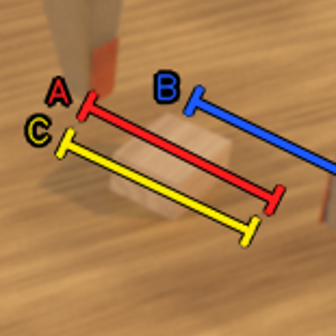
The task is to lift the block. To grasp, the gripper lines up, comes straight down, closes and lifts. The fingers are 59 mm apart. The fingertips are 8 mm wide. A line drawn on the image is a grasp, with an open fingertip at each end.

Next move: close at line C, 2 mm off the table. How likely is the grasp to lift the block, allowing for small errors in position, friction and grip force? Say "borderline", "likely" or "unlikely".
likely
